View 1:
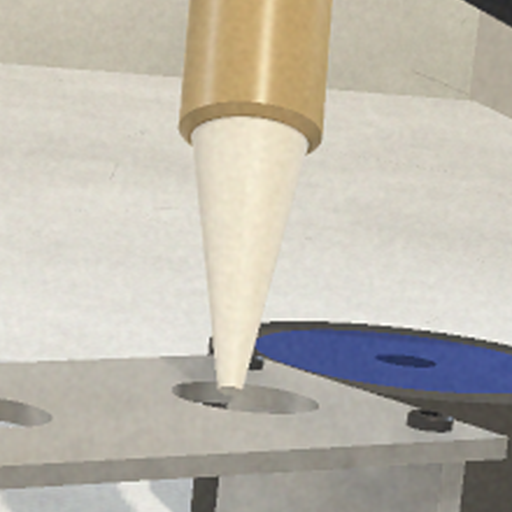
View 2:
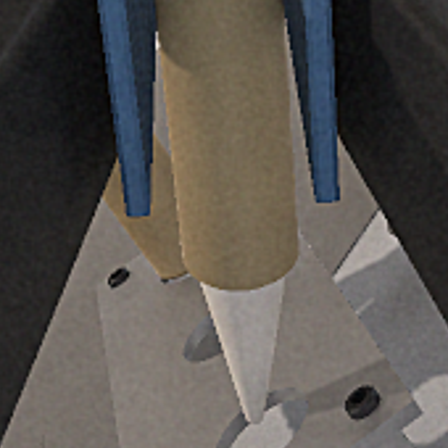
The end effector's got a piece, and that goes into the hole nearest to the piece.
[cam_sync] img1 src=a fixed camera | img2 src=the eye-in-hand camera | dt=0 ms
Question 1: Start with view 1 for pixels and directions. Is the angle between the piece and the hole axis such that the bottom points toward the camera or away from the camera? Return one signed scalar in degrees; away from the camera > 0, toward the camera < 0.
-32
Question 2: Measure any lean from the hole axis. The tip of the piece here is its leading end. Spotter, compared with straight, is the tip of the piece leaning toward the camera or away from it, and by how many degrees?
Toward the camera, 32°
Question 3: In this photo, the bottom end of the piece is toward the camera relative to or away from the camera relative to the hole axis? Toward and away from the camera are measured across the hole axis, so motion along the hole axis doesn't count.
toward
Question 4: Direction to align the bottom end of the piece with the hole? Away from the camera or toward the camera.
away
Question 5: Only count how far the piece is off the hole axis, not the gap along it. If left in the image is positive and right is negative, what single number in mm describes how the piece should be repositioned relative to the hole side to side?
-1.6 mm
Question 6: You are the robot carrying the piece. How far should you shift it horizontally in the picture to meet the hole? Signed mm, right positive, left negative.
+1.6 mm
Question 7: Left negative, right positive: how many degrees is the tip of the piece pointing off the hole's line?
2°
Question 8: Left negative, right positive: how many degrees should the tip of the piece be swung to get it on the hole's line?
-2°
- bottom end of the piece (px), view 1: (229, 390)
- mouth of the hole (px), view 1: (244, 397)
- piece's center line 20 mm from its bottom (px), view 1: (244, 205)
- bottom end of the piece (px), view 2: (255, 417)
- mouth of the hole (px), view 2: (260, 429)
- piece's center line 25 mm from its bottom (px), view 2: (242, 269)
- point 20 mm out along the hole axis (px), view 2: (175, 312)
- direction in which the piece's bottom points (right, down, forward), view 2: [0.09, 0.91, 0.41]
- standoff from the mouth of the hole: 0.8 mm
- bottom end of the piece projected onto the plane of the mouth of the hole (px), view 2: (258, 421)
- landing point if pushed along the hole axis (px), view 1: (229, 398)
